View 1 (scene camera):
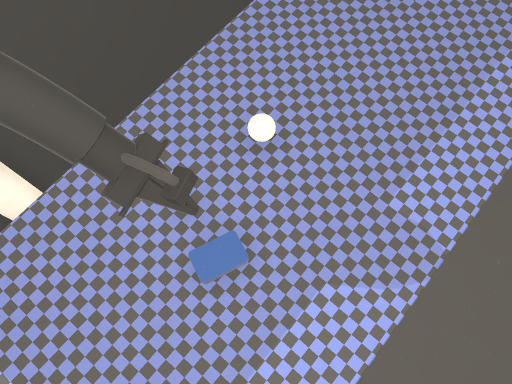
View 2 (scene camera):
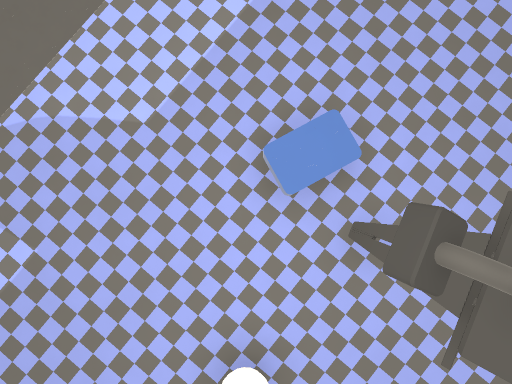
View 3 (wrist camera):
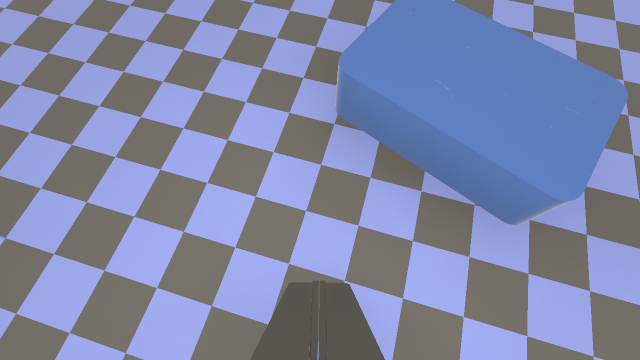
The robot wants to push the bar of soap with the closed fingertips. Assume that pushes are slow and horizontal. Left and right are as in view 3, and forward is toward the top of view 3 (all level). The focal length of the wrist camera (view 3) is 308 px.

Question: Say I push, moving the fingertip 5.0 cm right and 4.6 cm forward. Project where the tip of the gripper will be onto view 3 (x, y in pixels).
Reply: (470, 145)

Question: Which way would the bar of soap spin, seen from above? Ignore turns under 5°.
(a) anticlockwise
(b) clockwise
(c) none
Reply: a

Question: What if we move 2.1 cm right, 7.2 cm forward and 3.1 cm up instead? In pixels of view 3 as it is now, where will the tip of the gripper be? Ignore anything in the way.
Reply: (393, 7)

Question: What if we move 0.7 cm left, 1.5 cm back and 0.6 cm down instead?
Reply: (292, 352)
